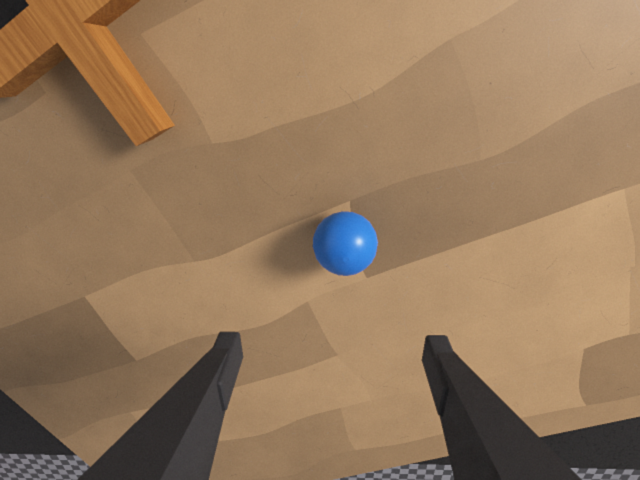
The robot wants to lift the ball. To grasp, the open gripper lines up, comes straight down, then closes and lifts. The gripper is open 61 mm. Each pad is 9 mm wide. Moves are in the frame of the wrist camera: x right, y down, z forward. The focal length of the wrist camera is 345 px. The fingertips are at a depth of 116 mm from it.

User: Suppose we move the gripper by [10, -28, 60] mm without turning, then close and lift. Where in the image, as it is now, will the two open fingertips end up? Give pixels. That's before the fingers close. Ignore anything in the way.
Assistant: [288, 254] and [407, 255]

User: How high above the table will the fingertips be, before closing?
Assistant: 31 mm

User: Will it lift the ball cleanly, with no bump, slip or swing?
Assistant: No

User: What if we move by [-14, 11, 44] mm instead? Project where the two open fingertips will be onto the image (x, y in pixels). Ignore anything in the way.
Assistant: [233, 339] and [364, 341]

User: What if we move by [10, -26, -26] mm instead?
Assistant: [258, 276] and [491, 279]
